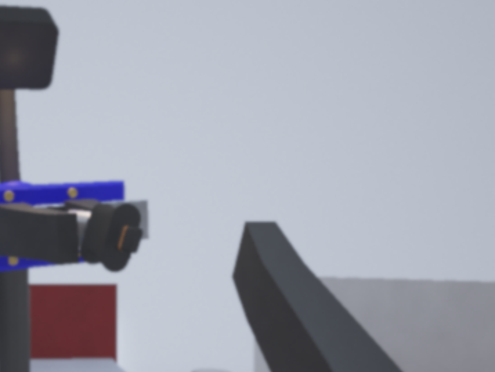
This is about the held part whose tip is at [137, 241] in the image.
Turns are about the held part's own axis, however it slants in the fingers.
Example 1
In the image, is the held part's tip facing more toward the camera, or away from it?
Toward
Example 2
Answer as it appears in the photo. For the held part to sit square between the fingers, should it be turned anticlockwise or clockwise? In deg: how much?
20° anticlockwise
